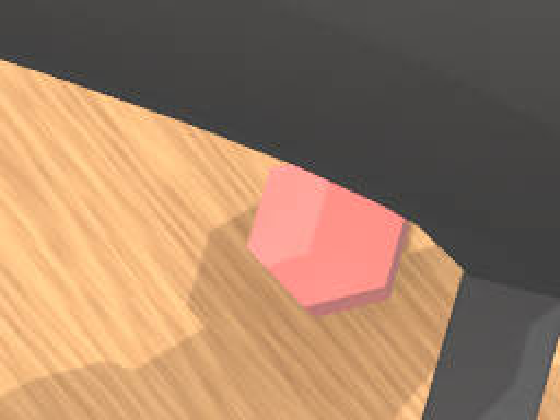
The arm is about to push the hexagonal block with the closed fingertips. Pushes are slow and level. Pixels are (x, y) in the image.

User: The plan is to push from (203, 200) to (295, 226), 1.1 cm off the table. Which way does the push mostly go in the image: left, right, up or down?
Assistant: right

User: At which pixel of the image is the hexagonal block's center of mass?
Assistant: (331, 235)

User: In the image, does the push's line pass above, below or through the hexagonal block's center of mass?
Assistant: Through it

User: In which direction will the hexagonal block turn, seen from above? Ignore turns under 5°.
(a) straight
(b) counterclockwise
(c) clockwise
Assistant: a
